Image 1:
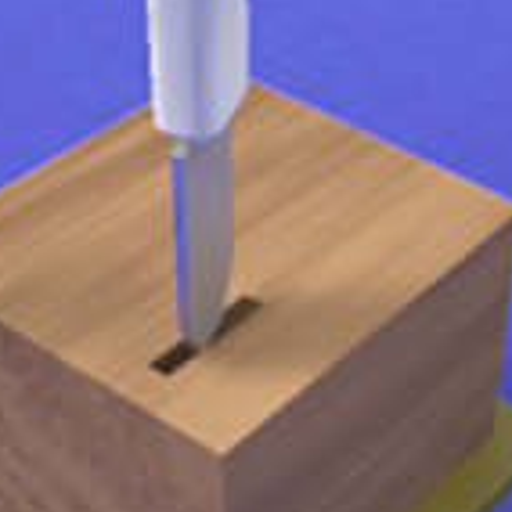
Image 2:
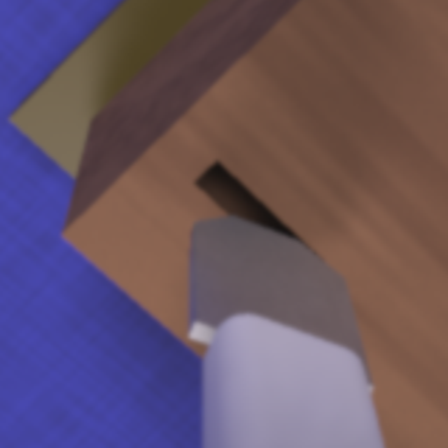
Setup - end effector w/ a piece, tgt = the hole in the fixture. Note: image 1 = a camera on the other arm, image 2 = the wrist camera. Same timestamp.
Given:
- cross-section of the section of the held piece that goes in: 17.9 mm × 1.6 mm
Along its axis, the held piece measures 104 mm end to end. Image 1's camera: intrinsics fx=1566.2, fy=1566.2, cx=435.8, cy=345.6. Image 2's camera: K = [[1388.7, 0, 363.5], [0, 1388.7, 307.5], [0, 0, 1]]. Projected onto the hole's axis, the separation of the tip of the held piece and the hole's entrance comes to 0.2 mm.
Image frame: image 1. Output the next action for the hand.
Turn the piece 22° clockwise, as seen from its rear end. Then push it straight in.
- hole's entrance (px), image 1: (207, 334)
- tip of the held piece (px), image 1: (208, 334)
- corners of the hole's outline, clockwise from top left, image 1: (146, 365), (244, 293), (265, 304), (167, 378)
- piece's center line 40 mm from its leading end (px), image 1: (201, 85)
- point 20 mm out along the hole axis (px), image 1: (203, 217)
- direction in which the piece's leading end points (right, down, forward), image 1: [-0.07, 0.75, 0.66]
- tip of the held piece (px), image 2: (265, 231)
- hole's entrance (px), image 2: (267, 229)
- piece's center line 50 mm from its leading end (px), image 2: (292, 436)
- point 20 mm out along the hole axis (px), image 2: (277, 295)
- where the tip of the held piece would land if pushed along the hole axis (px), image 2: (265, 231)
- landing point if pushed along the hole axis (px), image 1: (209, 335)
